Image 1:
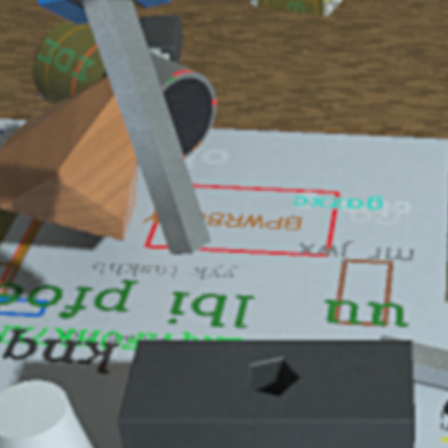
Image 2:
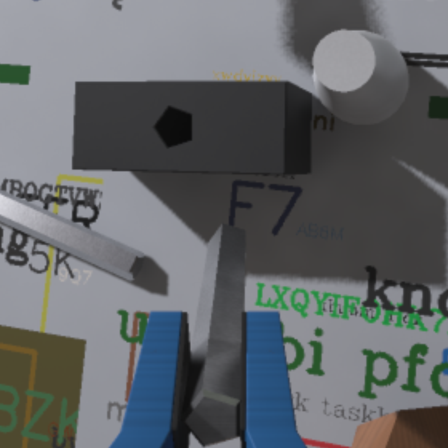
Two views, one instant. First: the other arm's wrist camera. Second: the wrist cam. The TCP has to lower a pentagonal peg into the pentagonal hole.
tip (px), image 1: (190, 247)
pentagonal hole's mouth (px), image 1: (272, 376)
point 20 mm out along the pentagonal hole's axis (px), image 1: (267, 309)
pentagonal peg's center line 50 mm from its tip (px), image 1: (122, 45)
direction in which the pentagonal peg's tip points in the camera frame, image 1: [0.23, 0.89, 0.39]
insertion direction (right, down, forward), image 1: [-0.01, 0.79, 0.62]
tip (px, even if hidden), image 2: (229, 240)
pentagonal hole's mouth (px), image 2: (174, 127)
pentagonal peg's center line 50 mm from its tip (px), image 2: (221, 332)
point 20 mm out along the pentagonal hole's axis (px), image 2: (148, 123)
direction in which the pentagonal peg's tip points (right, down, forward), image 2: [0.01, -0.17, 0.98]
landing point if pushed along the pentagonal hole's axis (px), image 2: (242, 236)
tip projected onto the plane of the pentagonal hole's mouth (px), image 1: (196, 290)

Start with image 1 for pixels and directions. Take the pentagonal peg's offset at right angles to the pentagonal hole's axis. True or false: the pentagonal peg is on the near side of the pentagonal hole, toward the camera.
False

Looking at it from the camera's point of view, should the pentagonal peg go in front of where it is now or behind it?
front

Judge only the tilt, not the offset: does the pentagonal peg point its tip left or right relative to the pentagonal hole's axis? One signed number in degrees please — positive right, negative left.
11

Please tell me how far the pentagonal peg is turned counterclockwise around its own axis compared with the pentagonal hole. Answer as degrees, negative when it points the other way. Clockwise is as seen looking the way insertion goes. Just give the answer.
0

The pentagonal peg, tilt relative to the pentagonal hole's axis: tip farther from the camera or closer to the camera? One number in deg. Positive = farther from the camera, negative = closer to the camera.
-17

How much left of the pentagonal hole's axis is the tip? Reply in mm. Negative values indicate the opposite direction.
15.5

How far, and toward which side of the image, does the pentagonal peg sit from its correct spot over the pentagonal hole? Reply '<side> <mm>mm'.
left 15.5mm

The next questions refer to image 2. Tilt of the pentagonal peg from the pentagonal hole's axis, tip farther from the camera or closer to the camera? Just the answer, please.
farther

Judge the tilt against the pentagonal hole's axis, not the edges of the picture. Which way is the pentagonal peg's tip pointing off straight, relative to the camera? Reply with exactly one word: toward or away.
away
